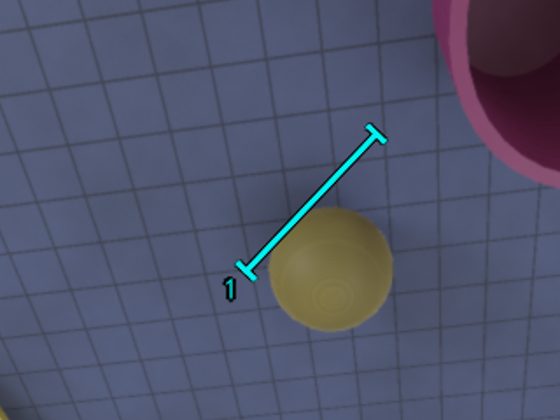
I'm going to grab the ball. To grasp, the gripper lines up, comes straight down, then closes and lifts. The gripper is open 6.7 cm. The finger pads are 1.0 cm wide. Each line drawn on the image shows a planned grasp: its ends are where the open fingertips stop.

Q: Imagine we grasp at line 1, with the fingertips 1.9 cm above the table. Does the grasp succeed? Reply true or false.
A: false
